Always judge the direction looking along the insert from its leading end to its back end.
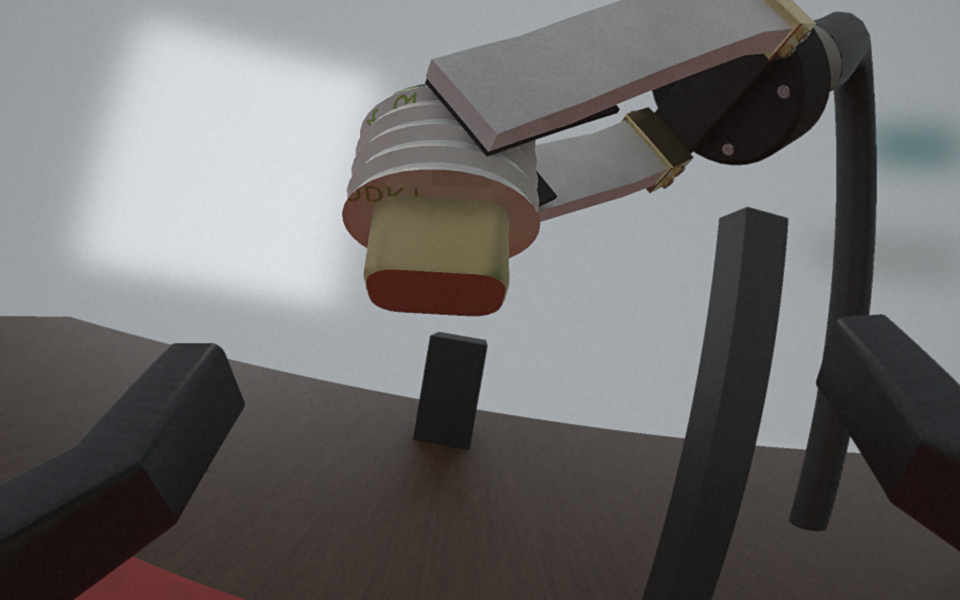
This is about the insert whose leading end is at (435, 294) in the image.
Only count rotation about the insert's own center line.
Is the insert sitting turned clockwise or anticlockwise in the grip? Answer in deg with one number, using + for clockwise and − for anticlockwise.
-13
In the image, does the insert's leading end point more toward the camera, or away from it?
toward
